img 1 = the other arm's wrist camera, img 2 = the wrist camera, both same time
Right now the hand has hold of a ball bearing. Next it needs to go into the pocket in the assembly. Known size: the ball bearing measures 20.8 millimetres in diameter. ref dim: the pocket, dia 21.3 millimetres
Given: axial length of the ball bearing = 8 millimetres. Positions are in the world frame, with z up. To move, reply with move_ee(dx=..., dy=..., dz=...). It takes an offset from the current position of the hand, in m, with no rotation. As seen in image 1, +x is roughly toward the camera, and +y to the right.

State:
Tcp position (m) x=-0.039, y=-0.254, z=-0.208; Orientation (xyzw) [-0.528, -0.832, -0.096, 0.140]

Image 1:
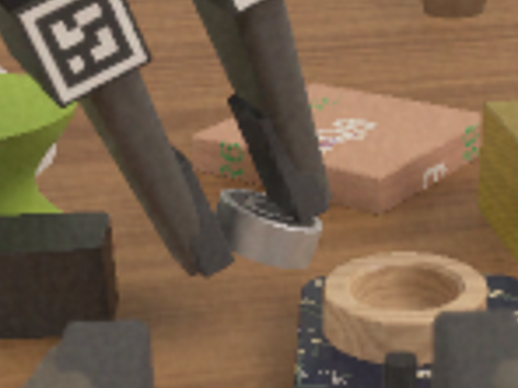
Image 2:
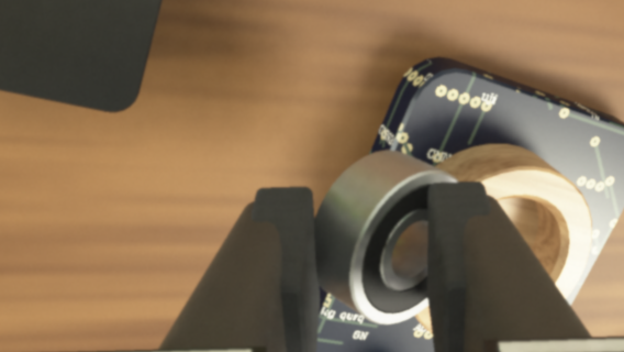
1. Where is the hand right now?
x=-0.039, y=-0.254, z=-0.208
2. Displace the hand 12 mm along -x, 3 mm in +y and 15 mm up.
move_ee(dx=-0.012, dy=0.003, dz=0.015)
